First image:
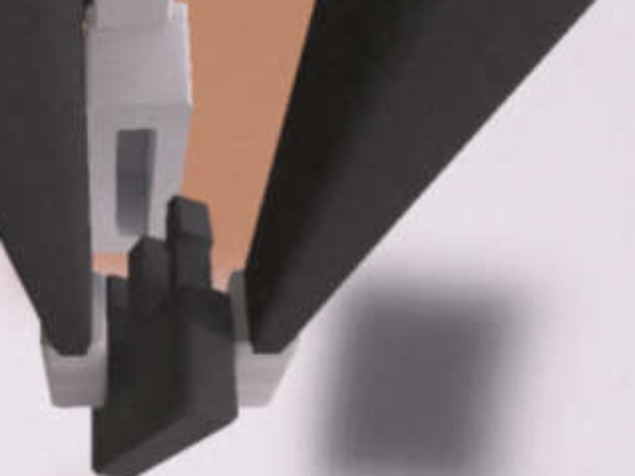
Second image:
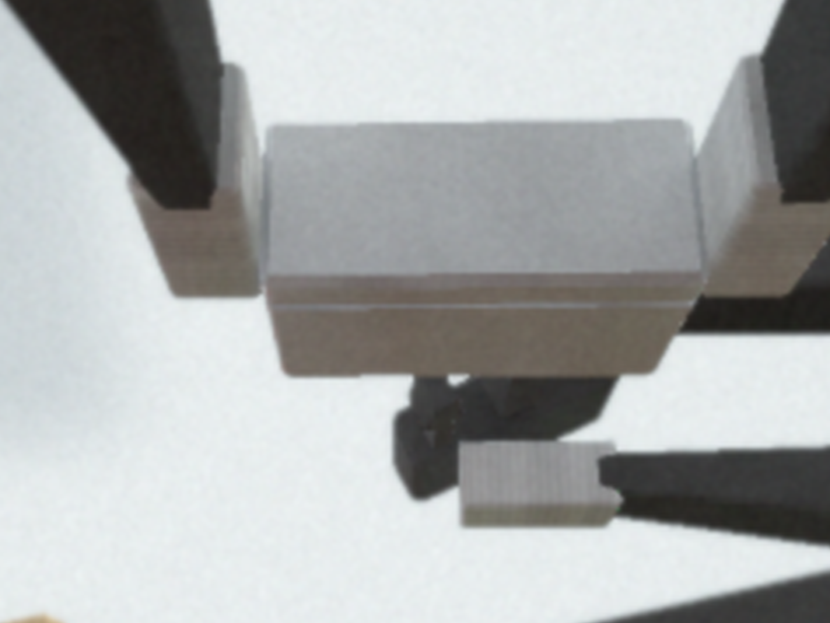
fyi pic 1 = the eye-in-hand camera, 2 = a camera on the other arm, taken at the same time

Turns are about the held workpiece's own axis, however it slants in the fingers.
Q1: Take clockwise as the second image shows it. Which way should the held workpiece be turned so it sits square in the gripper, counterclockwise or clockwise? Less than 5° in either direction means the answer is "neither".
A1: clockwise
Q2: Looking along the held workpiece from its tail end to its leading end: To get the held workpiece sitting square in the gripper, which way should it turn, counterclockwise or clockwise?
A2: counterclockwise
